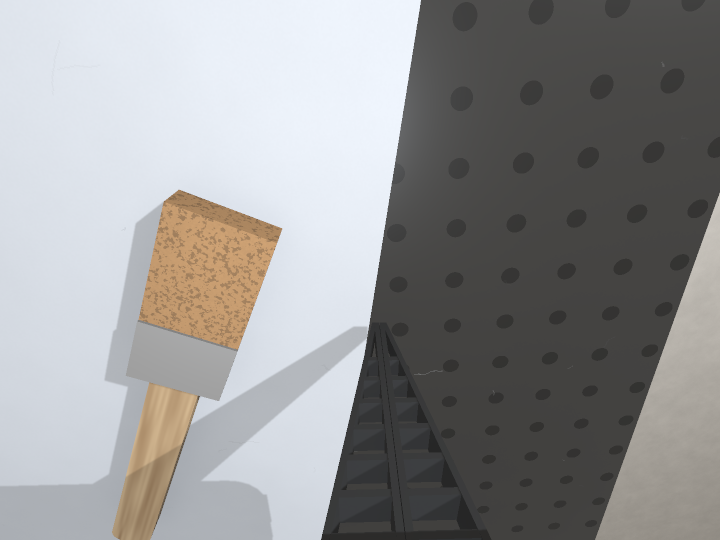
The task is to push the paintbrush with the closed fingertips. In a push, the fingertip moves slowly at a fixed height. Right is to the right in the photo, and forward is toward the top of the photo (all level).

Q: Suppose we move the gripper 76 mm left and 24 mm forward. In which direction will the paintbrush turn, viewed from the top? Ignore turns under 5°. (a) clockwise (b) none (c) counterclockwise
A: c

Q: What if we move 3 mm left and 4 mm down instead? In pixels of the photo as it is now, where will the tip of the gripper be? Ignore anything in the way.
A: [369, 322]

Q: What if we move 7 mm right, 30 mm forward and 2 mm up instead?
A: [402, 256]

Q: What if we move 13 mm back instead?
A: [378, 355]

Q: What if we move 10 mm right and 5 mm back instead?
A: [404, 338]

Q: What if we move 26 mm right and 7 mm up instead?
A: [452, 340]
